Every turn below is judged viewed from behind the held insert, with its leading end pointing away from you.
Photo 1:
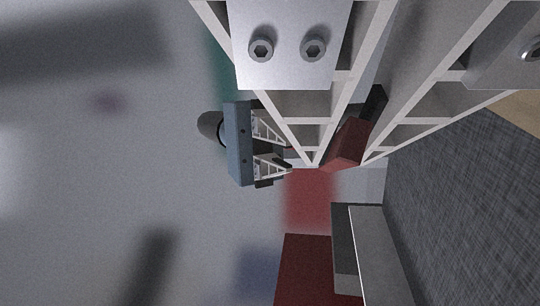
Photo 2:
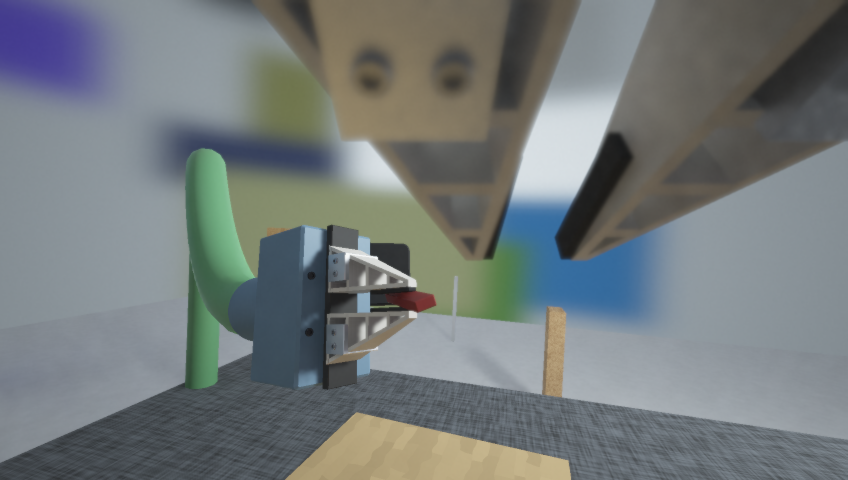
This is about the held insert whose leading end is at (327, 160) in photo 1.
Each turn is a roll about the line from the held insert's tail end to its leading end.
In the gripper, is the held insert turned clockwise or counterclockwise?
Clockwise
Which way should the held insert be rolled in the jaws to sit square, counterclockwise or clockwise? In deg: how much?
Counterclockwise, 19.3°
